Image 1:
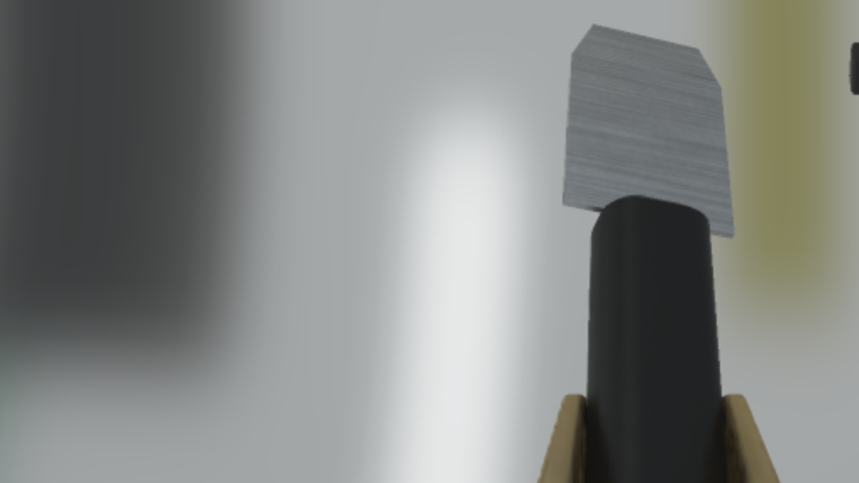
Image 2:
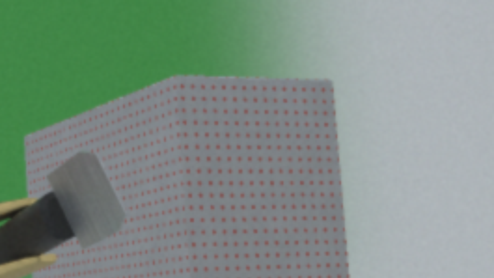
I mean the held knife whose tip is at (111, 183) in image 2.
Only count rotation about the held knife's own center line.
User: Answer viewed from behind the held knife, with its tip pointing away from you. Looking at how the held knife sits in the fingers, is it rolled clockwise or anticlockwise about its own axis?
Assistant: clockwise
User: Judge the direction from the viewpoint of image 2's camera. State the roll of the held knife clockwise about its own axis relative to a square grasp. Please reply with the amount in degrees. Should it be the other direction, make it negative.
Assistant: -18
